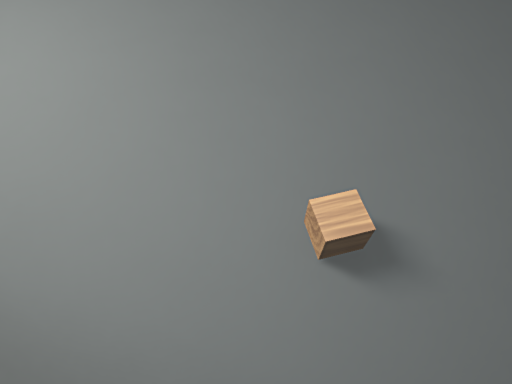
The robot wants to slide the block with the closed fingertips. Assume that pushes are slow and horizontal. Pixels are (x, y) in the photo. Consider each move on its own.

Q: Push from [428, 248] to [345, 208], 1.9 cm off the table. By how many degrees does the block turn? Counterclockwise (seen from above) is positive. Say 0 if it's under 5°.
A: 25

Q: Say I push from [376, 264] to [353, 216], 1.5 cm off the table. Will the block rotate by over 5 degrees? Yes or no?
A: Yes

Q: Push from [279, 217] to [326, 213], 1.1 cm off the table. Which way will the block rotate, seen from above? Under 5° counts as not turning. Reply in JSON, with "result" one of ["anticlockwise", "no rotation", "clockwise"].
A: {"result": "clockwise"}

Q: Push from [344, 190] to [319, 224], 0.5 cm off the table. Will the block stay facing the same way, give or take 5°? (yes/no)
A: no

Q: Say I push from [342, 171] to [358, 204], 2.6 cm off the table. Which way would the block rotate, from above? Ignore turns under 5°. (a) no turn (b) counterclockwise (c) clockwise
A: c

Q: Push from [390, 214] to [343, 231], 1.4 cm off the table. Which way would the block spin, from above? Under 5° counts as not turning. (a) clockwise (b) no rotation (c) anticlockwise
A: a

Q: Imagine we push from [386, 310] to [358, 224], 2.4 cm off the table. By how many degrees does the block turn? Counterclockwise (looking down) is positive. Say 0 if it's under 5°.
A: 35

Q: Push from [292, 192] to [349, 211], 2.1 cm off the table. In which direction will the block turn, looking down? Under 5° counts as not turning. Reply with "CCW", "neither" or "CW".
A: CW

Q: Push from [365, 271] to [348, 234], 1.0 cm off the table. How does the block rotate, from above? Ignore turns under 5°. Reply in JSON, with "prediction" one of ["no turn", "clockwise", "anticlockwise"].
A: {"prediction": "anticlockwise"}

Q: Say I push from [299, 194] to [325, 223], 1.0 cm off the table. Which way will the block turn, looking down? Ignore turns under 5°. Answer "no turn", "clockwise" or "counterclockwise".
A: counterclockwise
